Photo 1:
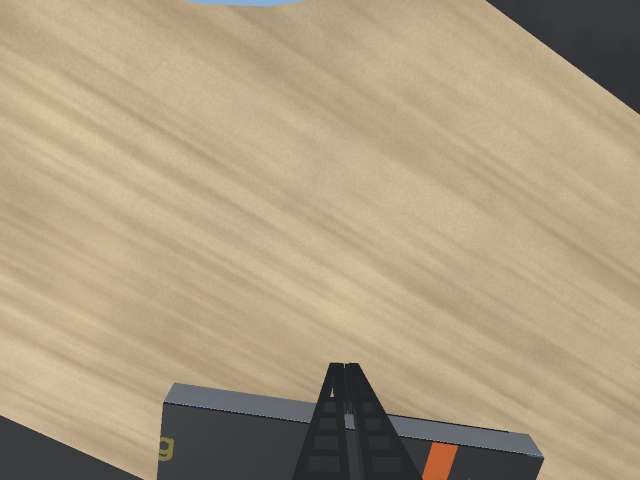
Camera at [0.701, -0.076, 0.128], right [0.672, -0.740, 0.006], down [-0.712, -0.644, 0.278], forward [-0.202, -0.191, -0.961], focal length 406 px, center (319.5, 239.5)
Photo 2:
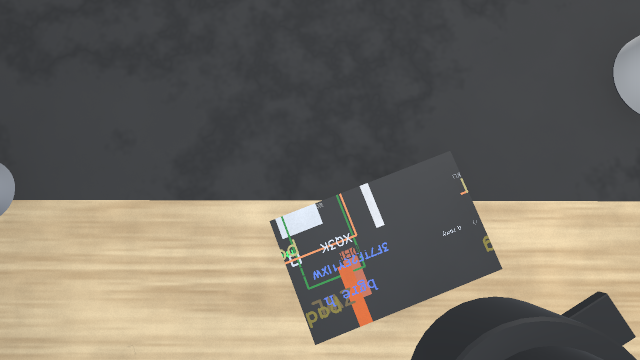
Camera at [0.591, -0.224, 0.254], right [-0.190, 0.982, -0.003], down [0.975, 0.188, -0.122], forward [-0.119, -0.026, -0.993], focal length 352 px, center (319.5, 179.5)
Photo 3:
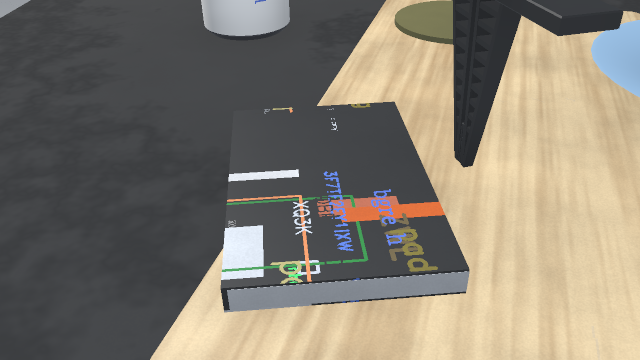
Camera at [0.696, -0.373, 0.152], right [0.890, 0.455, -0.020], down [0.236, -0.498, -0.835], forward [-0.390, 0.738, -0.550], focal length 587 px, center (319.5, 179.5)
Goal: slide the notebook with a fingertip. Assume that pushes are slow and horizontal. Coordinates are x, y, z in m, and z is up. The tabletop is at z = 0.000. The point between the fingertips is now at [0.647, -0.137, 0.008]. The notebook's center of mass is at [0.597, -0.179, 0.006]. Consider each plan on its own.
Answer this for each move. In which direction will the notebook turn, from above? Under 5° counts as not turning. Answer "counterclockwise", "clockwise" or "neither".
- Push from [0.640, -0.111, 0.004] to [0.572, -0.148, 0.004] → counterclockwise
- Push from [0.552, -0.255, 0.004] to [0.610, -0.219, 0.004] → counterclockwise
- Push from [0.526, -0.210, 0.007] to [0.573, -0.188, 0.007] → neither
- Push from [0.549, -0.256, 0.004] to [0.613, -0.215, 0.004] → counterclockwise
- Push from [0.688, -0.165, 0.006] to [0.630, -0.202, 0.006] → clockwise
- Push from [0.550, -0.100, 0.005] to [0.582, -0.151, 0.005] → neither
